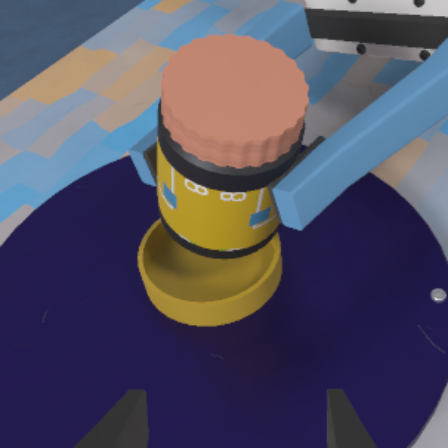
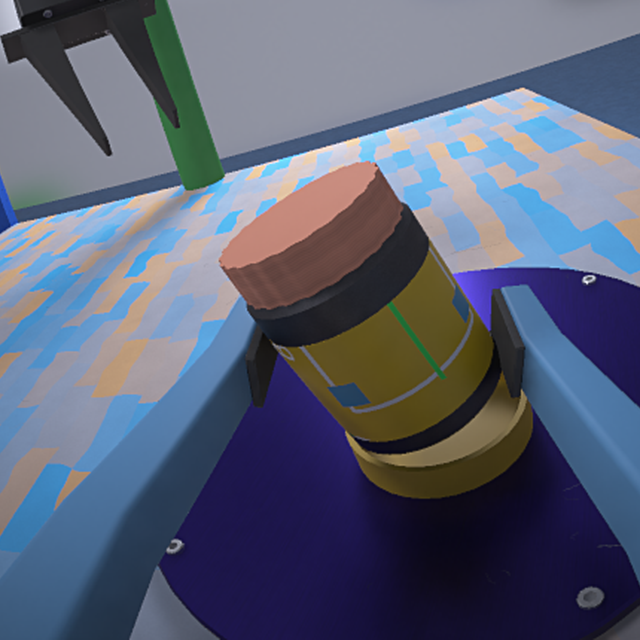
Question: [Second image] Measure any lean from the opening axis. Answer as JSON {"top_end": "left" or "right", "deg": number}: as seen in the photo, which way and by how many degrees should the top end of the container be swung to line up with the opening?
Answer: {"top_end": "right", "deg": 15}

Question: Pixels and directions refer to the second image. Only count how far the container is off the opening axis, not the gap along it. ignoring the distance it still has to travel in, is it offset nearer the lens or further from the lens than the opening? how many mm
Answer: nearer the lens, 10 mm

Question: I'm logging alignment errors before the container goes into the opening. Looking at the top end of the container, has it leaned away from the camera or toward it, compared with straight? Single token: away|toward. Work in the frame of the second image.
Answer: away

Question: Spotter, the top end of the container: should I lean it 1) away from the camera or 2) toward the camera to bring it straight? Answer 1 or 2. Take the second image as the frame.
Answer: 2
